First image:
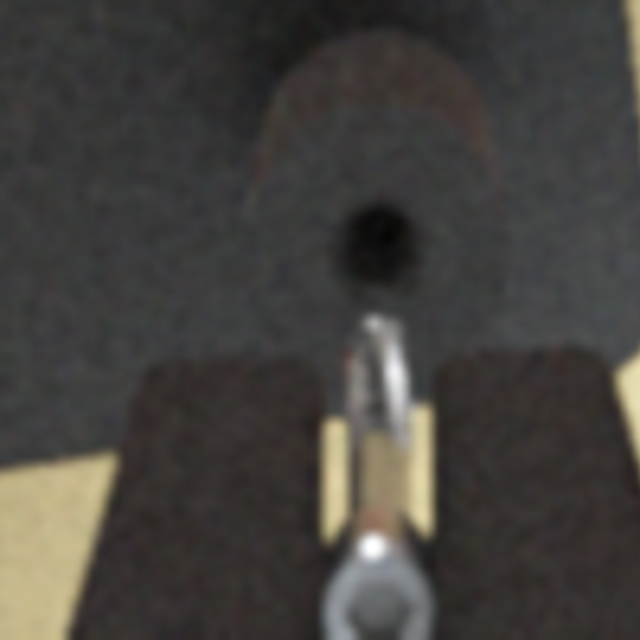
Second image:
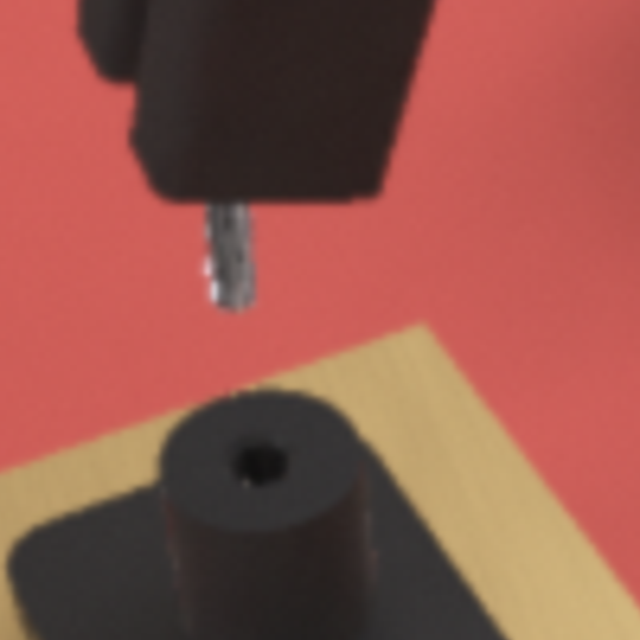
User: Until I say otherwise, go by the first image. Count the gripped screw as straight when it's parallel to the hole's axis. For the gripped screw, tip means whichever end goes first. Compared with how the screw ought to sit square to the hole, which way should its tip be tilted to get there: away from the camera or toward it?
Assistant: Away from the camera
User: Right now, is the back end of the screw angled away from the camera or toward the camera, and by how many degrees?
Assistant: Away from the camera, 2 degrees
